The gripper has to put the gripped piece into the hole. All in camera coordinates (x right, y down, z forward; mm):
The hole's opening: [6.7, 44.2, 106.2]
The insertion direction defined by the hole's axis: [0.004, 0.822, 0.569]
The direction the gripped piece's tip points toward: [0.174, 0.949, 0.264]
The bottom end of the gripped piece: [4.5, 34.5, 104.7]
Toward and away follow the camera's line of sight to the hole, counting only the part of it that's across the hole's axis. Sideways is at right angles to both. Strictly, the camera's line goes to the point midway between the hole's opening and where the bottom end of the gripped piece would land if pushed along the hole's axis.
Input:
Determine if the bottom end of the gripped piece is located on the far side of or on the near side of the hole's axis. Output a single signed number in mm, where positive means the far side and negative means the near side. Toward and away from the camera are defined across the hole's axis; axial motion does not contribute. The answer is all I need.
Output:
4.1

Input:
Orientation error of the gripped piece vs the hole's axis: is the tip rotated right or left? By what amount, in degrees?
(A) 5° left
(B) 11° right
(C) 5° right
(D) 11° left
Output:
B

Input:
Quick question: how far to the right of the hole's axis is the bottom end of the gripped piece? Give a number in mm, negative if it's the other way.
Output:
-2.4

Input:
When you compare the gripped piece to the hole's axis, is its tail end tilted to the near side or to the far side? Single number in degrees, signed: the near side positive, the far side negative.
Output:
-18
